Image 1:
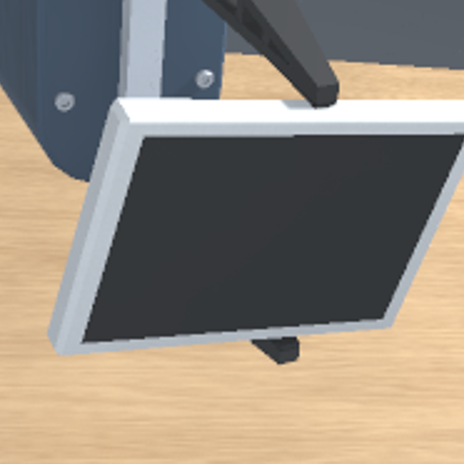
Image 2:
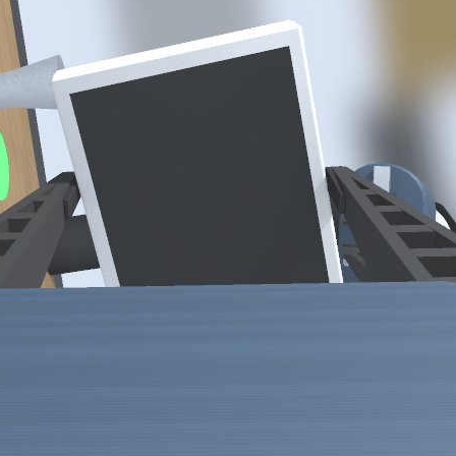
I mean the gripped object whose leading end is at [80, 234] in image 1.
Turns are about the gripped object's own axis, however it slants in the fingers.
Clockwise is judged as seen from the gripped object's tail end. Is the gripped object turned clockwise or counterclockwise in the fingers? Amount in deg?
Counterclockwise, 5 degrees
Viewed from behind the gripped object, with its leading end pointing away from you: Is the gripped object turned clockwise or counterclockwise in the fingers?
Counterclockwise
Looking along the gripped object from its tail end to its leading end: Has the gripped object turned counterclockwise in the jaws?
Yes
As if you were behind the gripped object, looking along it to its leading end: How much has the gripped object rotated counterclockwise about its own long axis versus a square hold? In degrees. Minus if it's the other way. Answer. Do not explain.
5
